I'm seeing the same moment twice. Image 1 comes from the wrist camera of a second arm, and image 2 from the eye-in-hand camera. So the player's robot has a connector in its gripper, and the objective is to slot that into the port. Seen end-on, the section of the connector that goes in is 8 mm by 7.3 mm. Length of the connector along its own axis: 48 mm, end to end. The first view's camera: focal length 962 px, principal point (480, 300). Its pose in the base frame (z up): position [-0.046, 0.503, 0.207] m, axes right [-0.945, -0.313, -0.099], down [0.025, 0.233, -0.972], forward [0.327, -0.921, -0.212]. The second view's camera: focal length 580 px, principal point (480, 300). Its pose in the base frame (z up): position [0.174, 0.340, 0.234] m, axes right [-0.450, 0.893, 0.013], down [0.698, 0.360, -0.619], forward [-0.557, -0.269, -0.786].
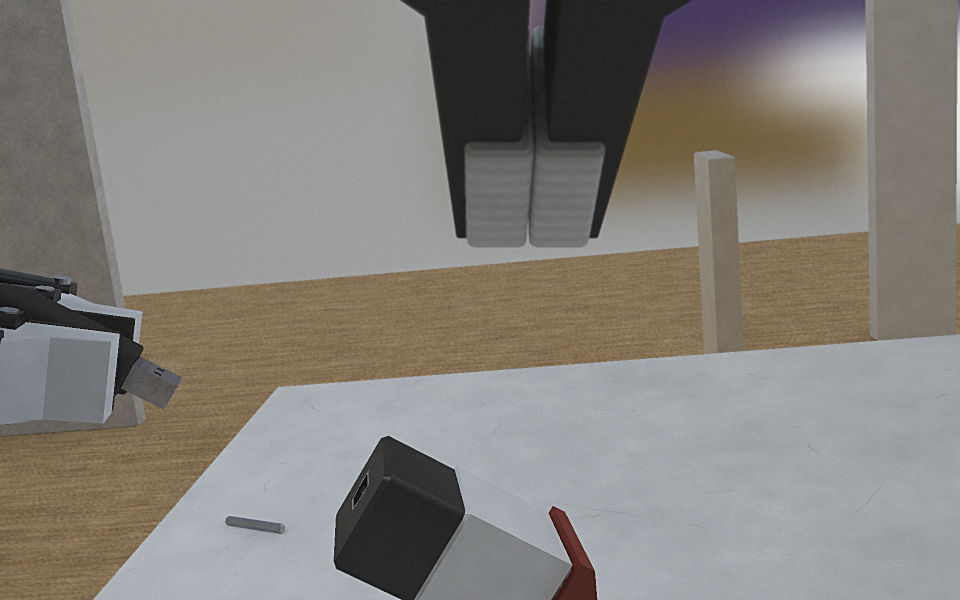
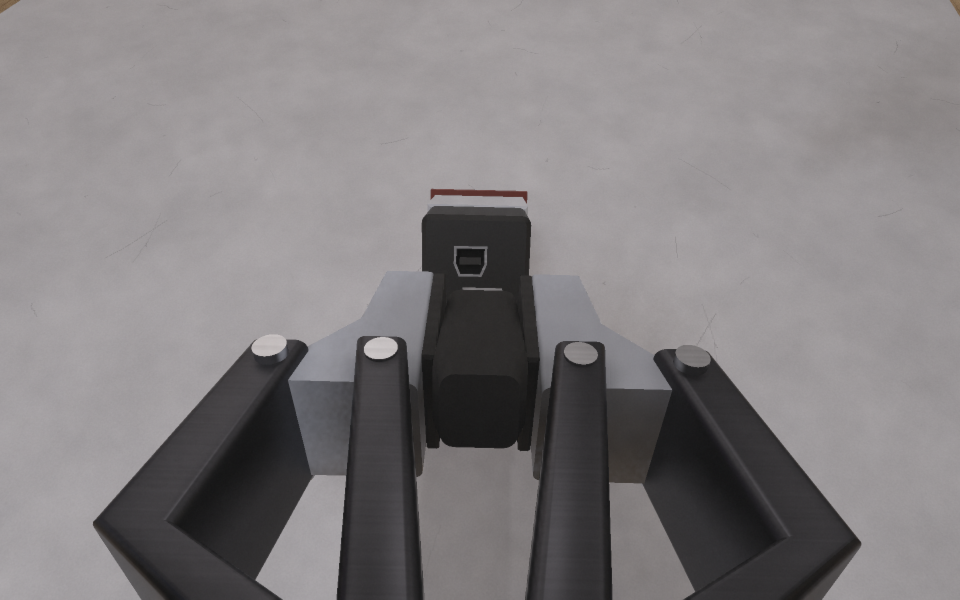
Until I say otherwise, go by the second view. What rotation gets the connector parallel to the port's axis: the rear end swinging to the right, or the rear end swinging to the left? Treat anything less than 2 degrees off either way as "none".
none
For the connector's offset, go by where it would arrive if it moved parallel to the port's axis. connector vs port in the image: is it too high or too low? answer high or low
high
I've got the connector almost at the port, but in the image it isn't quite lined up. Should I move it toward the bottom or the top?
bottom
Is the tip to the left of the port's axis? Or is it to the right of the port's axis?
right
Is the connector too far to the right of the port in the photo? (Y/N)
Y
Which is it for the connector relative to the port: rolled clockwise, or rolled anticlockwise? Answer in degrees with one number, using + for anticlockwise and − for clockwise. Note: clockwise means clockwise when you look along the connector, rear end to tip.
0.0
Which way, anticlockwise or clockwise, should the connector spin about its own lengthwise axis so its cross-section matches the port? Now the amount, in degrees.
0.0 degrees
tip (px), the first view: (173, 394)
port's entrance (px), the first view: (360, 491)
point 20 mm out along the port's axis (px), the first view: (294, 458)
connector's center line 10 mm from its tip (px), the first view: (136, 376)
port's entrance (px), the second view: (470, 261)
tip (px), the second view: (481, 304)
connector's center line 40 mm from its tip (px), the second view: (479, 384)
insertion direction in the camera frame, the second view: [0.01, -0.27, 0.96]
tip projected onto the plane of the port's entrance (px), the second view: (483, 253)
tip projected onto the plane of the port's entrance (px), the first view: (365, 489)
